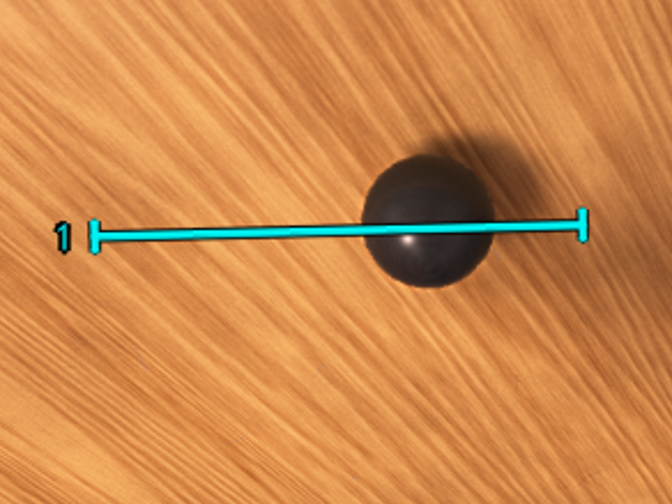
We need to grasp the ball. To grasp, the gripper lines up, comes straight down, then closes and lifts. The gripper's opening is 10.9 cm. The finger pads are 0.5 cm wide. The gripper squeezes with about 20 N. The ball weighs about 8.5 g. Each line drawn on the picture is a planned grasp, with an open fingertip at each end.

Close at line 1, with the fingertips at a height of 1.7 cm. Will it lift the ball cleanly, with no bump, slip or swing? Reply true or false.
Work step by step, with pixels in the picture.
Open fingertips: (94, 236) and (582, 224)
Way in: clear.
The fingers overlap it by 1.3 cm from their tips.
Width at the pads: 2.9 cm
Once gripped, the pads press on it about 10° from head-on.
Weight: about 8.5 g
Center of mass: (428, 221), 0.1 cm horizontally from the middle of where it's gripped
The pads can hold that.
Answer: true
